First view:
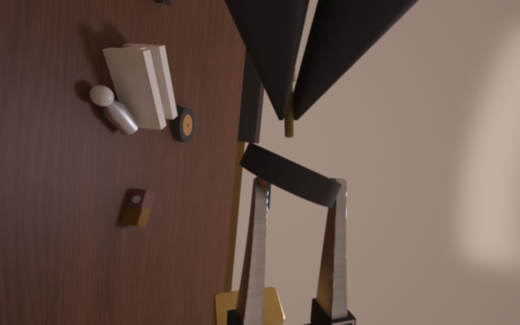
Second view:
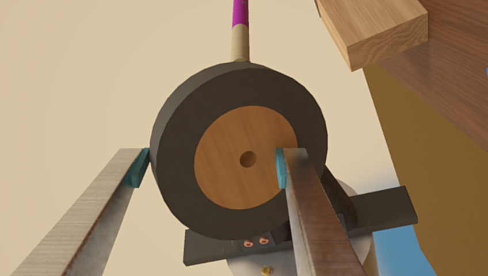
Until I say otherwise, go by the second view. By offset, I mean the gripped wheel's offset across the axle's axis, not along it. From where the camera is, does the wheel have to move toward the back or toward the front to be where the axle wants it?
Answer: front
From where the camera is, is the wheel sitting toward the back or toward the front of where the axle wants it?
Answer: back
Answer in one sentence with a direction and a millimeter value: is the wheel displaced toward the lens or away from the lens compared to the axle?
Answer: It is displaced 3 mm away from the lens.
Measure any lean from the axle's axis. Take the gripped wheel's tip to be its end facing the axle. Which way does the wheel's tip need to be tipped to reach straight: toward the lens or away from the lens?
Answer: Toward the lens, by 19°.
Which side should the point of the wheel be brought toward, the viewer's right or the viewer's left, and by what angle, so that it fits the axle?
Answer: The viewer's right, 20°
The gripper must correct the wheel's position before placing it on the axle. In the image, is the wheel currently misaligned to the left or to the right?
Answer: To the left
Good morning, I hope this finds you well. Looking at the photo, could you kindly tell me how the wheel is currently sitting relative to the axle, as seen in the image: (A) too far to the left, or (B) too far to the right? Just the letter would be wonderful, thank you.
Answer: A
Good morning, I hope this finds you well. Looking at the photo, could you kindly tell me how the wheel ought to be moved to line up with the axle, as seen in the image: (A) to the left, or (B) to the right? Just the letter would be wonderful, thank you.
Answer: B
